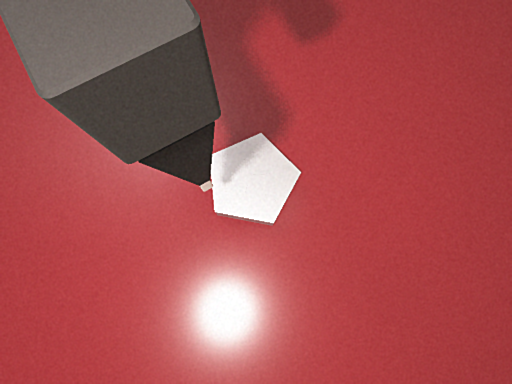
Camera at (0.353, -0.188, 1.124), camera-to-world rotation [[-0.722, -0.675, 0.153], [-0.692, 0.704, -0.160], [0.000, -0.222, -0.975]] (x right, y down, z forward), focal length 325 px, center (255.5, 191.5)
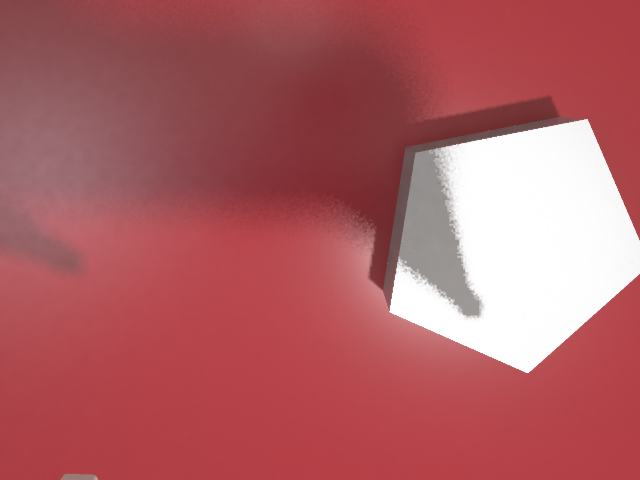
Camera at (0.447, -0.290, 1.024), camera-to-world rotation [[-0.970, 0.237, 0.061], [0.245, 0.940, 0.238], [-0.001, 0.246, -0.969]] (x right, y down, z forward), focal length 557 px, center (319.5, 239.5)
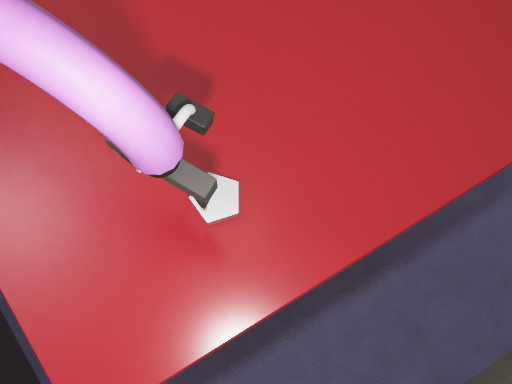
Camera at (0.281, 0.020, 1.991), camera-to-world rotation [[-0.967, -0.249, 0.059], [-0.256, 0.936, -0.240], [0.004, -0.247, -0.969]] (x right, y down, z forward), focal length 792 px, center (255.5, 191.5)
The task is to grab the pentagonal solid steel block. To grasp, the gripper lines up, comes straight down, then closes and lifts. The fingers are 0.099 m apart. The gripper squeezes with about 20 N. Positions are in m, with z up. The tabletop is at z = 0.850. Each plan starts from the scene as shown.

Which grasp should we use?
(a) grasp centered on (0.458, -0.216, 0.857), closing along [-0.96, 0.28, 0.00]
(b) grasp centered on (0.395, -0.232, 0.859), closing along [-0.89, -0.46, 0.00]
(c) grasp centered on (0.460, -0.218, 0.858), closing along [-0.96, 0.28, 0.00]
(b)

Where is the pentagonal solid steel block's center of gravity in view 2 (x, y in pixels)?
(503, 240)

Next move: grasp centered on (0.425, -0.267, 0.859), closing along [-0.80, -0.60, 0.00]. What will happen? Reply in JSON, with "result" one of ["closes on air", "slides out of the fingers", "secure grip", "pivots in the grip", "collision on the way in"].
{"result": "slides out of the fingers"}

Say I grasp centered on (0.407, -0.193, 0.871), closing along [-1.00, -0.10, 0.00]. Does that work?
No

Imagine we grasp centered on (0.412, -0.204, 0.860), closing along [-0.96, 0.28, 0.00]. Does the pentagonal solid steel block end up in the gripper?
No

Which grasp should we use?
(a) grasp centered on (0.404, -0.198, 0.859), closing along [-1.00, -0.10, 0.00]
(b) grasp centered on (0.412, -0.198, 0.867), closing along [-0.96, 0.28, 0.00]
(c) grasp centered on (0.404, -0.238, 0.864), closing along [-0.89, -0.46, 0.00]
(c)

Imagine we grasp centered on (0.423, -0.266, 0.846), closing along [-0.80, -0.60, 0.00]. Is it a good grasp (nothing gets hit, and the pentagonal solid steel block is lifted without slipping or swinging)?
No.
